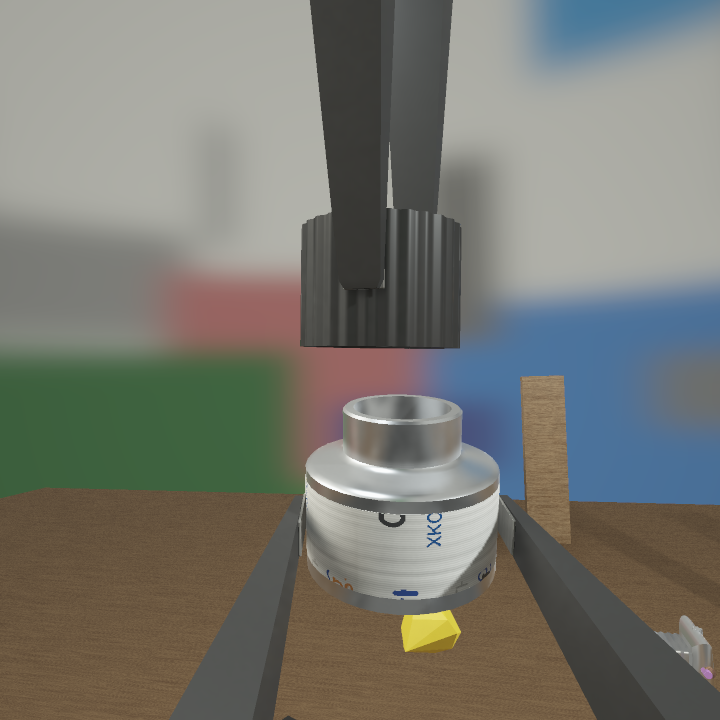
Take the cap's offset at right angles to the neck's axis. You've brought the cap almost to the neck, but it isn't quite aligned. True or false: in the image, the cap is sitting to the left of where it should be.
True
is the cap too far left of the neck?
yes
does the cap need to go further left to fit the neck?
no
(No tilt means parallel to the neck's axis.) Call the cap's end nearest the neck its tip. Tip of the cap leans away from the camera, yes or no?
No
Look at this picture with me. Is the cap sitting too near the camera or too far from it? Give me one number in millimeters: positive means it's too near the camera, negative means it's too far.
+8.4 mm
